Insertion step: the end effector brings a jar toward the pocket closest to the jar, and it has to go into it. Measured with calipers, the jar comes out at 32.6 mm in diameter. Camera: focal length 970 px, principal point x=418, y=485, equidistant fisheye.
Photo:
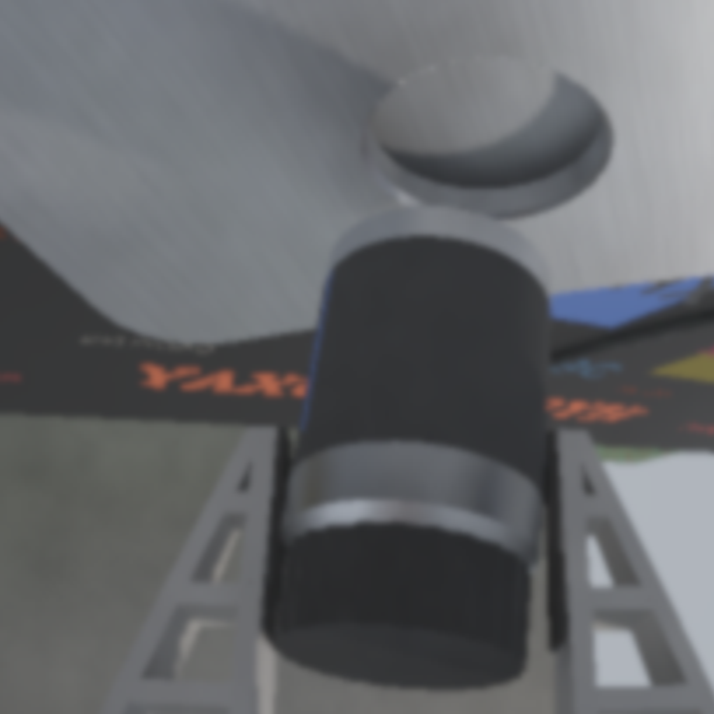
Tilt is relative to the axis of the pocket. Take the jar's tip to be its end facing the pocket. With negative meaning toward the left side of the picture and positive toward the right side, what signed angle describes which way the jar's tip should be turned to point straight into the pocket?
-5°
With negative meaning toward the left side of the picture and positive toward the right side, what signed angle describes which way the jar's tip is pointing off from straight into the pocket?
+5°
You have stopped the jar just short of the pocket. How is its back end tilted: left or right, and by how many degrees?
Left, 5°
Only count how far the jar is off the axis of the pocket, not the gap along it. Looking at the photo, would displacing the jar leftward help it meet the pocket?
No
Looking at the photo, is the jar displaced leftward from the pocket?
Yes
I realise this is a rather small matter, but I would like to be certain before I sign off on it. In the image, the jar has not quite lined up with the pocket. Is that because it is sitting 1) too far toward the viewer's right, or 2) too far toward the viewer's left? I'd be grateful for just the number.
2
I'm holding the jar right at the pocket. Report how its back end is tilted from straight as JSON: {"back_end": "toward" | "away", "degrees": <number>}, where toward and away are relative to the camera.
{"back_end": "toward", "degrees": 4}
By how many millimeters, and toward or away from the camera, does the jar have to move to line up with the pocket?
12.9 mm toward the camera.
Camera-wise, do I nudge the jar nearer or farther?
nearer
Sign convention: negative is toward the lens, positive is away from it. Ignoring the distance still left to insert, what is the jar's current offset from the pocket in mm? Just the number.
12.9
